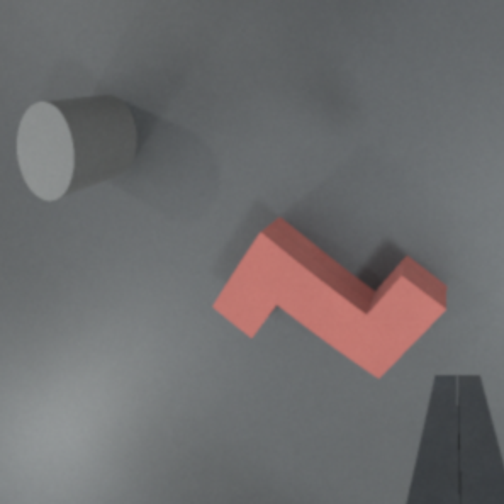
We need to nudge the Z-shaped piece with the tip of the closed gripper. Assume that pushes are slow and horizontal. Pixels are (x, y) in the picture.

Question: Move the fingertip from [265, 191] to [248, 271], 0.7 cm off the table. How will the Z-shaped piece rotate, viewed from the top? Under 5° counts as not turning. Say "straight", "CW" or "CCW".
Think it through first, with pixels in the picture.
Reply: In the picture, it goes mostly down.
The center of mass is at [327, 298]. Projected to the push's height, it's at [330, 293].
The push's line passes left of the center of mass.
Pushing down, left of the center of mass, turns it counterclockwise.
Answer: CCW
